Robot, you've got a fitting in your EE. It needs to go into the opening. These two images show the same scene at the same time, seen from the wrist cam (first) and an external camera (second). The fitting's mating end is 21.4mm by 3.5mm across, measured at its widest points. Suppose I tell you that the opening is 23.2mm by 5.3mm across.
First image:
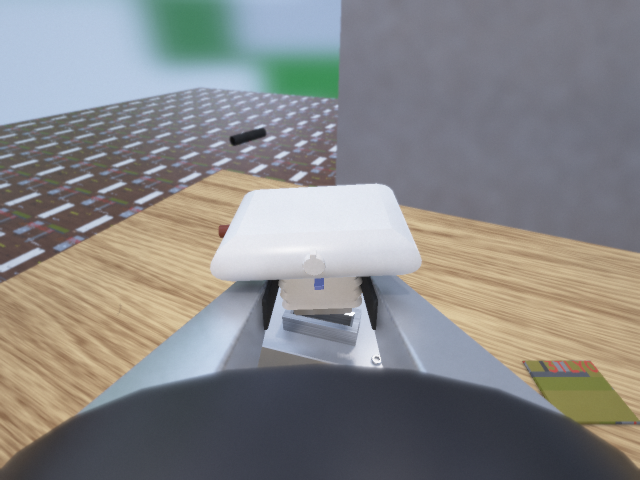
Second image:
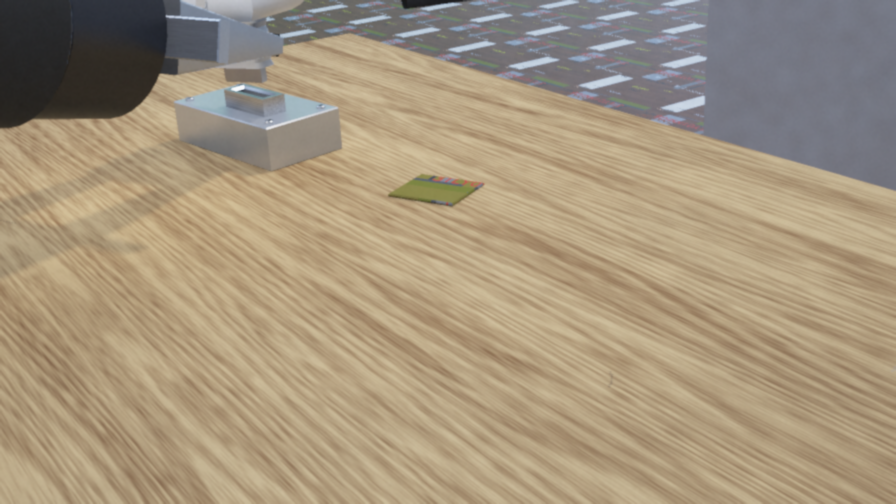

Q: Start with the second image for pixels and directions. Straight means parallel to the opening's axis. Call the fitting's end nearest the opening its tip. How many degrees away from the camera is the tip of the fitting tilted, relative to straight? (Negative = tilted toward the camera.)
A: -2.7°
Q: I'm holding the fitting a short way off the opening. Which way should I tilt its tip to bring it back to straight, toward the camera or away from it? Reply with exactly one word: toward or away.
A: away
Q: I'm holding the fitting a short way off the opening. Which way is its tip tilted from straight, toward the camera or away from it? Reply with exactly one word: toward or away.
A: toward
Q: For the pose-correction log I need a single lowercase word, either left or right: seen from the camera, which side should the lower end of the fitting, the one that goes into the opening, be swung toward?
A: left
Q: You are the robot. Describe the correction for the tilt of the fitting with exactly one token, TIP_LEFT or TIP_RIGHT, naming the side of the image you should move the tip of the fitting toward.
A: TIP_LEFT
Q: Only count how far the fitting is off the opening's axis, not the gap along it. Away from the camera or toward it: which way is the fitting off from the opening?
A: toward
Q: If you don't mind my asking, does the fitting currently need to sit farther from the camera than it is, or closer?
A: farther
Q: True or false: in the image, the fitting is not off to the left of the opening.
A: False
